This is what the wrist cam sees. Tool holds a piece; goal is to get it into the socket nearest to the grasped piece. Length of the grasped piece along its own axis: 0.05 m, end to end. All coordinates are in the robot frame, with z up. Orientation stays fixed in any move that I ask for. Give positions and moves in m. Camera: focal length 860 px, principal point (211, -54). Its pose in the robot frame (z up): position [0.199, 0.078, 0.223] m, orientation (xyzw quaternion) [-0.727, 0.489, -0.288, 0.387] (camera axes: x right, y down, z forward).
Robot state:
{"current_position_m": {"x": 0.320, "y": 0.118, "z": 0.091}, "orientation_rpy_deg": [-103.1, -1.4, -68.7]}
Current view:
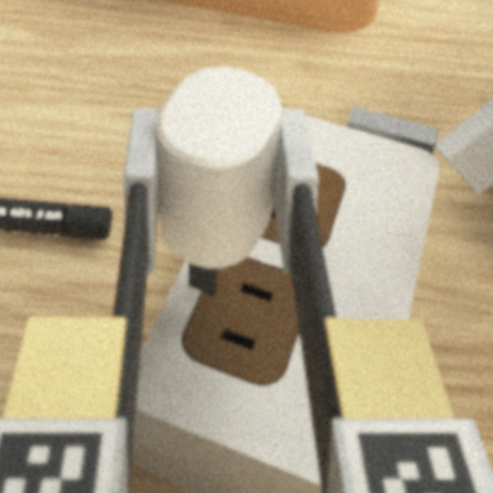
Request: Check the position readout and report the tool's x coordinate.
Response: 0.320
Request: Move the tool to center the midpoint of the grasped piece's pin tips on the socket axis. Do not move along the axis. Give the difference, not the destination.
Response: {"x": -0.004, "y": -0.010, "z": 0.000}
